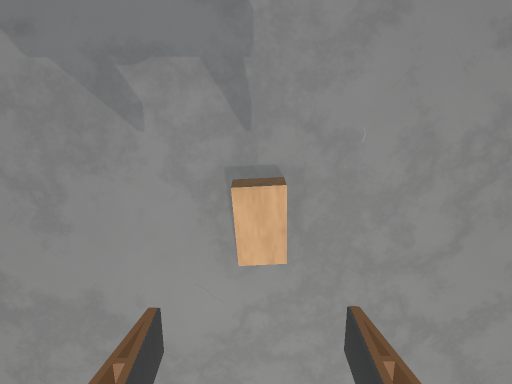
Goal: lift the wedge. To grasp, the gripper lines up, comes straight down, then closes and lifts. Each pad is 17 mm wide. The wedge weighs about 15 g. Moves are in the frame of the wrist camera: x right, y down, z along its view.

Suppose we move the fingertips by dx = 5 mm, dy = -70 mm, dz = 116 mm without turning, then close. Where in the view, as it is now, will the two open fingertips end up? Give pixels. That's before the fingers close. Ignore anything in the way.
[215, 154] and [309, 153]

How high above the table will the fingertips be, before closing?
3 mm

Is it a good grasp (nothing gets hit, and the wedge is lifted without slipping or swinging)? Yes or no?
No
